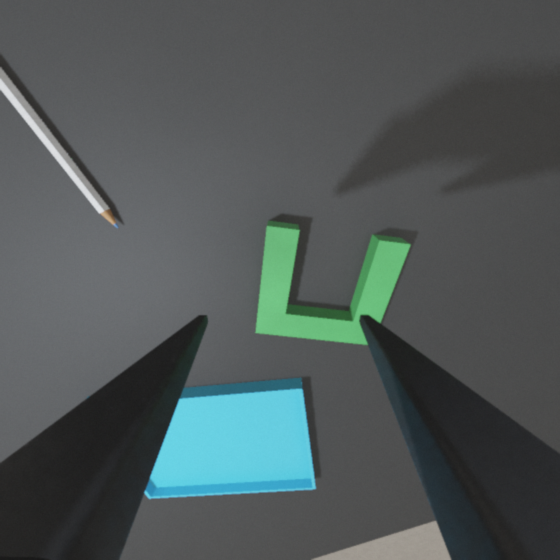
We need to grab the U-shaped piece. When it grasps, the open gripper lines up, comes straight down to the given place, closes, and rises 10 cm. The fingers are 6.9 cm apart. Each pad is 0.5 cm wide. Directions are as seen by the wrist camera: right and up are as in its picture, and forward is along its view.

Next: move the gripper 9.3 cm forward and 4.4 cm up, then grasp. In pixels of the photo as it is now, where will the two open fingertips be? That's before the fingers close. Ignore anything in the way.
(240, 248) and (323, 247)

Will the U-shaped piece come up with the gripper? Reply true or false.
true

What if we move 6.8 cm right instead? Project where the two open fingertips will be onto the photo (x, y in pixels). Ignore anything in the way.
(357, 318) and (510, 318)

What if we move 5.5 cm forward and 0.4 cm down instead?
(231, 311) and (333, 310)

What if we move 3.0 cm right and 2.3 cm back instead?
(272, 328) and (464, 327)

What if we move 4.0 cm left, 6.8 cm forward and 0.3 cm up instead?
(179, 300) and (274, 299)

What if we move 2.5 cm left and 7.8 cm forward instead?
(205, 302) and (294, 302)

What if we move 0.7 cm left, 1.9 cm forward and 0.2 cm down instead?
(205, 316) and (334, 315)

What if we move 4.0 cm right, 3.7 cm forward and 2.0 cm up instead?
(290, 276) and (405, 276)
